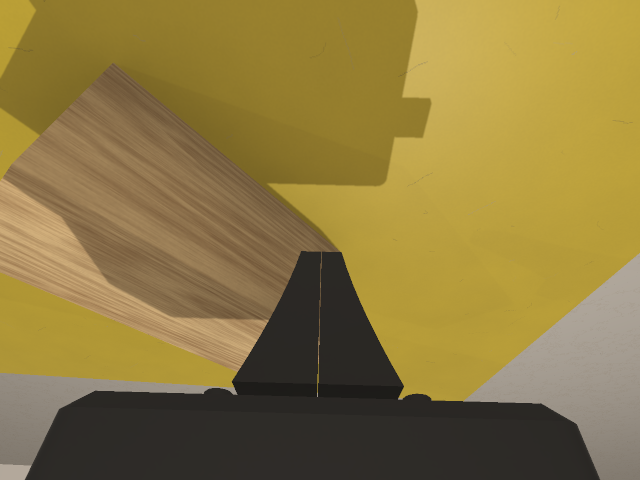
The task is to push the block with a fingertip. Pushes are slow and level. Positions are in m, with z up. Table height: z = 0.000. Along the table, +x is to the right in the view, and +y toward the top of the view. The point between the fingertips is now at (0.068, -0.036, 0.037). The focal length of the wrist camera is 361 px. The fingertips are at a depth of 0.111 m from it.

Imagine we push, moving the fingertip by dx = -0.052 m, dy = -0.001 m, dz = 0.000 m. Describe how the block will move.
It slides, and turns counterclockwise by about 20° (seen from above).

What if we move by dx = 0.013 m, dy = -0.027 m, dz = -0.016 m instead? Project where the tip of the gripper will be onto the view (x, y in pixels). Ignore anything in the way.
(354, 269)

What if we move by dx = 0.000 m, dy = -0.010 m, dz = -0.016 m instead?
(322, 240)

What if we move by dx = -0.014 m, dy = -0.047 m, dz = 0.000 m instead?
(285, 331)

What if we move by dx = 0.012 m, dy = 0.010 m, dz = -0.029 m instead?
(357, 175)

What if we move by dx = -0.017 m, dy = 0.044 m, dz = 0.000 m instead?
(243, 127)

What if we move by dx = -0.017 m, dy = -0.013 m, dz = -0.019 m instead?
(276, 241)

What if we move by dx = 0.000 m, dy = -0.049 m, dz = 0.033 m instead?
(318, 421)
